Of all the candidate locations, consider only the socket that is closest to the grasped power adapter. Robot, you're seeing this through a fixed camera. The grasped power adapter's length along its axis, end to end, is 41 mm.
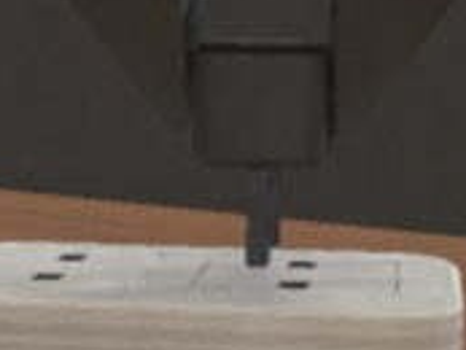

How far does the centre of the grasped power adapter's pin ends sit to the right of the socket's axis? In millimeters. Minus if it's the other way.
-6.5
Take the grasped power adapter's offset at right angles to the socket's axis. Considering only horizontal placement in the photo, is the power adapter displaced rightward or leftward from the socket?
It's displaced leftward.
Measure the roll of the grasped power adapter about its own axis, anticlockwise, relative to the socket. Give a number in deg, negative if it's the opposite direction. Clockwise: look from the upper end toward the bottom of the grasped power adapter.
0
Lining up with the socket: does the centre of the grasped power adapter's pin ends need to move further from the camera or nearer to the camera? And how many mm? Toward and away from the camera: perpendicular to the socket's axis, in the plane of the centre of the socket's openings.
Hard to tell from this view: probably between 11.0 mm nearer and 2.0 mm further. A closer look or another angle would help.
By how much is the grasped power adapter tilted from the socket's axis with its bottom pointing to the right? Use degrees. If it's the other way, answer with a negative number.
0
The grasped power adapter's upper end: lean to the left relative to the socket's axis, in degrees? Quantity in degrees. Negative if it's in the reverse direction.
0
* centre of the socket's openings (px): (297, 274)
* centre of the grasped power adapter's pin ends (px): (263, 255)
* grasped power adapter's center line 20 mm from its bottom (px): (264, 150)
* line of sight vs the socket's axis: 80°
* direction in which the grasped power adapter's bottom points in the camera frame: [0.00, 0.99, 0.13]
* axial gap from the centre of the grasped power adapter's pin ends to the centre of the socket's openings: 3.4 mm
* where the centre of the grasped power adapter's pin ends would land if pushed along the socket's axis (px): (263, 273)
